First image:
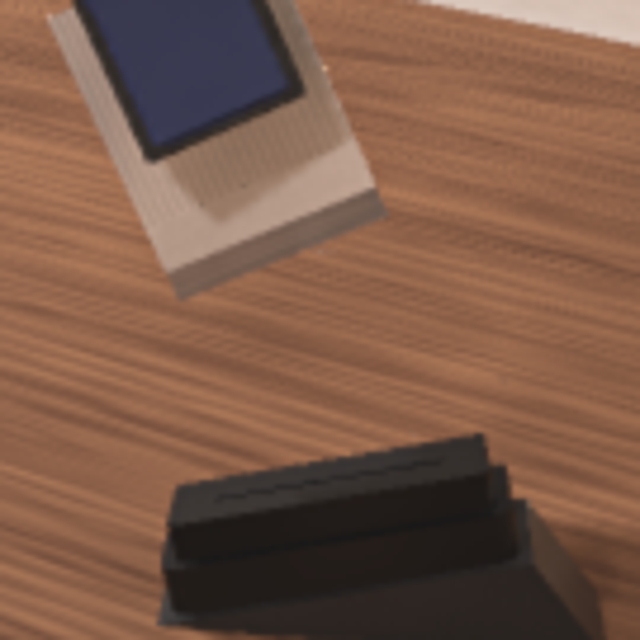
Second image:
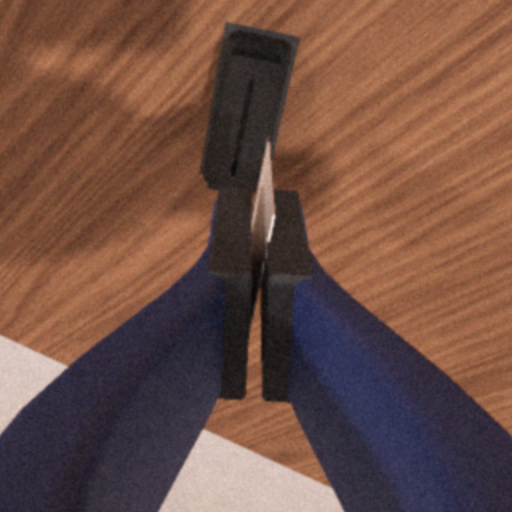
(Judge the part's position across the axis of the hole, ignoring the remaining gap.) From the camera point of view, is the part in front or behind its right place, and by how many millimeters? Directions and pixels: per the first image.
Behind, 6 mm
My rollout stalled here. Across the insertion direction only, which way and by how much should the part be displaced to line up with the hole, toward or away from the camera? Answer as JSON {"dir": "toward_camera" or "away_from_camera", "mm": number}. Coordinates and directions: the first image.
{"dir": "toward_camera", "mm": 6}
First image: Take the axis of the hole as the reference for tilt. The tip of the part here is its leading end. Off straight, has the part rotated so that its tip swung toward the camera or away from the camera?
Toward the camera
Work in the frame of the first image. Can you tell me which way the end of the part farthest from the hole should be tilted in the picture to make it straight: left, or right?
Right
